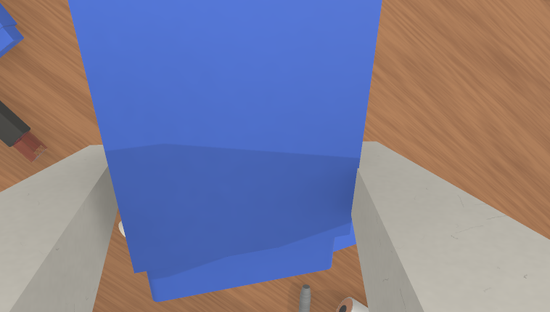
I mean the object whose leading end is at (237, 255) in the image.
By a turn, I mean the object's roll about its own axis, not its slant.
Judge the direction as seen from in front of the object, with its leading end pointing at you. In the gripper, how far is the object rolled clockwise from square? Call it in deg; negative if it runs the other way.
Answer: +12

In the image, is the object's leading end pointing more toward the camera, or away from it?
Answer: Away

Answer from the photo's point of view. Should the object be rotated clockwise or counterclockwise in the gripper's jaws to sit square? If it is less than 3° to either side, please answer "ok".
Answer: Clockwise

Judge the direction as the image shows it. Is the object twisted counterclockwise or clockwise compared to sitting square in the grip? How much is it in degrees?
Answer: Counterclockwise, 12°

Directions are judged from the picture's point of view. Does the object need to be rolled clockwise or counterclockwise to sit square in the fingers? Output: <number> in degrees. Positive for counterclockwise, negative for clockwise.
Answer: -12
